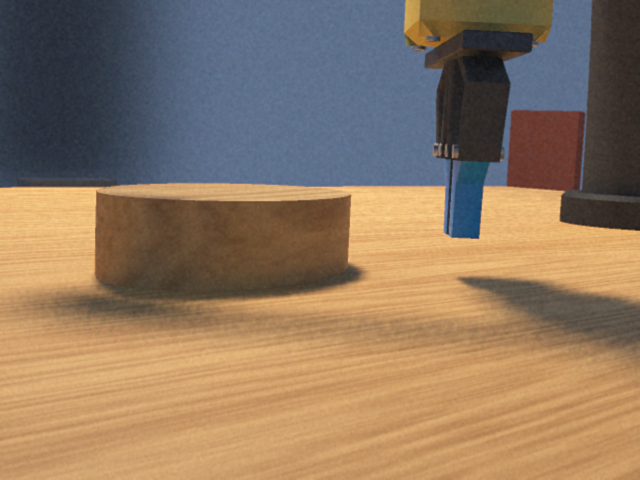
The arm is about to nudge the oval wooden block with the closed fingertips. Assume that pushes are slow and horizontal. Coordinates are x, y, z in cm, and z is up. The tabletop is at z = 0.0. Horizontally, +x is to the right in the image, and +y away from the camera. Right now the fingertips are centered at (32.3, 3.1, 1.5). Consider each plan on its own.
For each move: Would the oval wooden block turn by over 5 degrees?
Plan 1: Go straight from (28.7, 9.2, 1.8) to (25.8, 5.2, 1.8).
No.
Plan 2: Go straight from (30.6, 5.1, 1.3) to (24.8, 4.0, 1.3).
Yes.
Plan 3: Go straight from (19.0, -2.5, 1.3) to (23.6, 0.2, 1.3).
Yes.
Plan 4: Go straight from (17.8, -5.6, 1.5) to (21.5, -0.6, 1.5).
No.
